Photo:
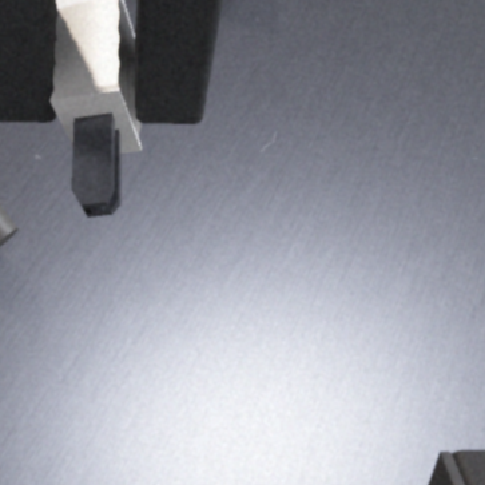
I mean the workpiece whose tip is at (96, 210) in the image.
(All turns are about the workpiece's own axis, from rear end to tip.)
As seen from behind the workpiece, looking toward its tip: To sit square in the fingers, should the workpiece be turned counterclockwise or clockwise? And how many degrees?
Counterclockwise, 14 deg
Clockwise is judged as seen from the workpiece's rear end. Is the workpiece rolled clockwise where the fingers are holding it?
Yes
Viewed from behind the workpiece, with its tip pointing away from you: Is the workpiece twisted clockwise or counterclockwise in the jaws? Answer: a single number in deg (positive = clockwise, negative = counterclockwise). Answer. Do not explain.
14
